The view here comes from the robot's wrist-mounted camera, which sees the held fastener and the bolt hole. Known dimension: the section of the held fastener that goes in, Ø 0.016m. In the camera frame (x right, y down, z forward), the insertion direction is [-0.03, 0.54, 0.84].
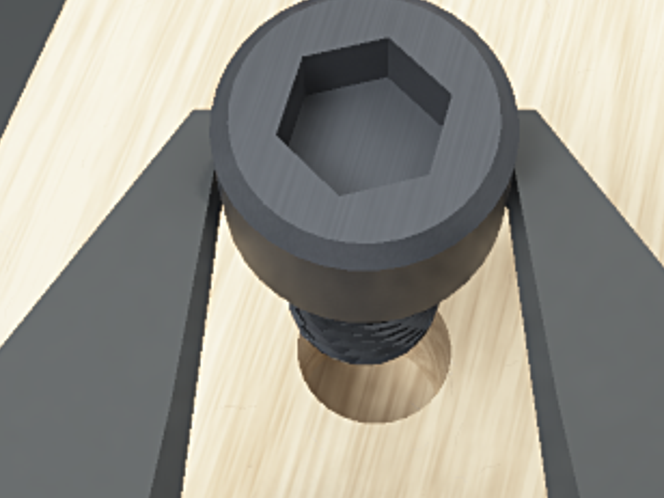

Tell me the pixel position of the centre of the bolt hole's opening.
(374, 348)
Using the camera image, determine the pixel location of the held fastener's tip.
(364, 294)
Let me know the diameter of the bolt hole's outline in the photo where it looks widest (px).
154 px
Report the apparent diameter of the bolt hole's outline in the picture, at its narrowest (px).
145 px
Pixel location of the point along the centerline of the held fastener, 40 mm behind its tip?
(364, 134)
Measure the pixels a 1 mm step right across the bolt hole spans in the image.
8.9
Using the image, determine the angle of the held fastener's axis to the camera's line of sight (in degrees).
18.7°
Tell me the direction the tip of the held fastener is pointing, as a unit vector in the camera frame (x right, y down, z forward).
[0.00, 0.47, 0.89]
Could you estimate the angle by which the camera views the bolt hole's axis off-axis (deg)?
22.0°
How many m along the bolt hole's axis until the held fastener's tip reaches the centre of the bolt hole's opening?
0.015 m
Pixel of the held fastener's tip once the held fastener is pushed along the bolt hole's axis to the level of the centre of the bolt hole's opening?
(360, 348)
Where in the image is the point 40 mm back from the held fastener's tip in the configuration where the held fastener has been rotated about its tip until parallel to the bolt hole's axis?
(379, 95)
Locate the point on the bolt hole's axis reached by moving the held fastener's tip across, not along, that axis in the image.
(379, 294)
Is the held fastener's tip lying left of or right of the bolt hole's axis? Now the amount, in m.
left, 0.002 m
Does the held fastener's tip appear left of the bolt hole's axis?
yes
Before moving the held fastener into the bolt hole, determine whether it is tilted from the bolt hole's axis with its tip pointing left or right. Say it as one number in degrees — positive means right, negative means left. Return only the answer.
1.3
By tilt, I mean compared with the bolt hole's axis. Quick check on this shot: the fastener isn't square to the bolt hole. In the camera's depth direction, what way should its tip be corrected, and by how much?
Toward the camera, 5.3°
